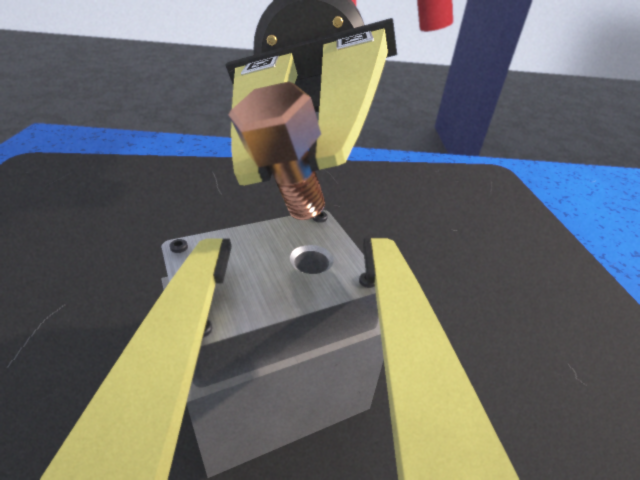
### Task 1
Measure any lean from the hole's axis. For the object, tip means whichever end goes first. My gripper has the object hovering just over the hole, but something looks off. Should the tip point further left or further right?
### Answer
Further left.
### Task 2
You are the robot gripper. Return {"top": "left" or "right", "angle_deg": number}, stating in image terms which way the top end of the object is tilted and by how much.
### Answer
{"top": "left", "angle_deg": 18}
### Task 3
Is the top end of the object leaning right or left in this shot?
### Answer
Left.
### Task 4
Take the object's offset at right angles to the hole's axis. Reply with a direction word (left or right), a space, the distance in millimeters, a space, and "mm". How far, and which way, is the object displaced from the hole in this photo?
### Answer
left 2 mm
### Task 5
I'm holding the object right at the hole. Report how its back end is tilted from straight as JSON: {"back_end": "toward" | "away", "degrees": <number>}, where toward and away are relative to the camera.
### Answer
{"back_end": "toward", "degrees": 11}
